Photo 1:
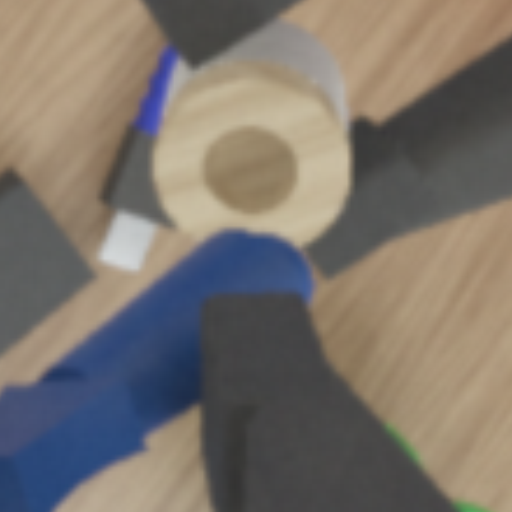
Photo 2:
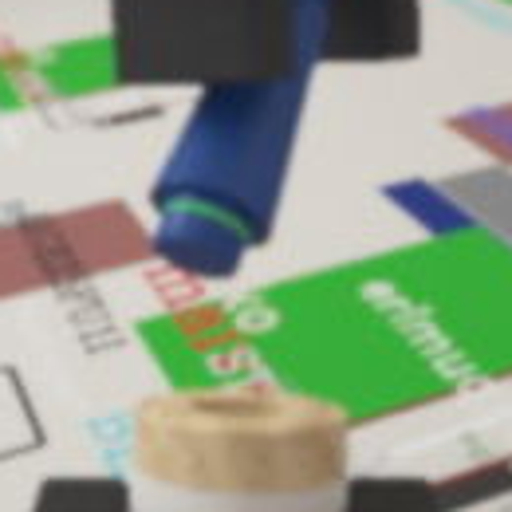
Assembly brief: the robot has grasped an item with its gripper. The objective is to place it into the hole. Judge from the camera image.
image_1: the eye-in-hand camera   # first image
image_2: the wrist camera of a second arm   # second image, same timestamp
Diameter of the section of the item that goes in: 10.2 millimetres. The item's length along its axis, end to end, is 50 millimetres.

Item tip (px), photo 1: (275, 273)
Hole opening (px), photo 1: (250, 170)
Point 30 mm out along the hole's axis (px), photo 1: (238, 294)
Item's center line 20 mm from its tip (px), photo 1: (170, 347)
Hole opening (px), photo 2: (242, 407)
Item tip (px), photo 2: (193, 259)
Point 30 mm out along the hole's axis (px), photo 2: (252, 137)
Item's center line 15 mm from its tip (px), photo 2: (236, 146)
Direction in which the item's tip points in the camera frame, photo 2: [-0.32, 0.85, -0.41]
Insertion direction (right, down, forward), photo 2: [-0.04, 1.00, 0.00]
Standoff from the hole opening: 16.2 mm
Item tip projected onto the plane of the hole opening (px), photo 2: (187, 405)
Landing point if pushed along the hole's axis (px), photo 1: (277, 208)

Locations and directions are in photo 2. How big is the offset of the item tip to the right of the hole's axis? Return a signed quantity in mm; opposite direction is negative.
-6.0

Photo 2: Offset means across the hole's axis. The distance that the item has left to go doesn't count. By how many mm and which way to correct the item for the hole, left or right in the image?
6.0 mm right

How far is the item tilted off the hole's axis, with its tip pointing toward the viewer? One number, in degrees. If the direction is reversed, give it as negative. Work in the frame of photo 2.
+26

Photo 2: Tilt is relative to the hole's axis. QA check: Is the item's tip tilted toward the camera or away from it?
The tip is tilted 26° toward the camera.

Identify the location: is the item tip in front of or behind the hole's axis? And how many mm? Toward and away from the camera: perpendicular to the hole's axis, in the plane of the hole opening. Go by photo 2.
In front, 0.3 mm

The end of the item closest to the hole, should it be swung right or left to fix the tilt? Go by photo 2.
It should be swung right.

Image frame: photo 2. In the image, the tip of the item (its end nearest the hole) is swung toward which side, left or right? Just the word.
left
